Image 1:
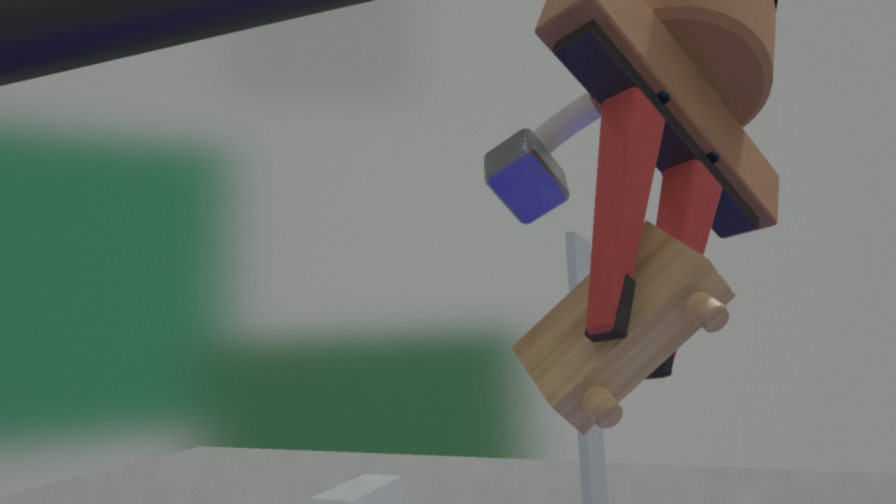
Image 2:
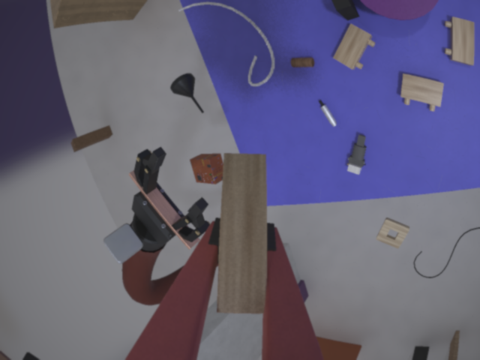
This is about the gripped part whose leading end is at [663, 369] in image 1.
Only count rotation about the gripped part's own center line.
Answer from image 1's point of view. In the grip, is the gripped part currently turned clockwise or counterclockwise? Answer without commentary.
Clockwise
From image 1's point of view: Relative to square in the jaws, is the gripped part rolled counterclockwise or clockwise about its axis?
Clockwise
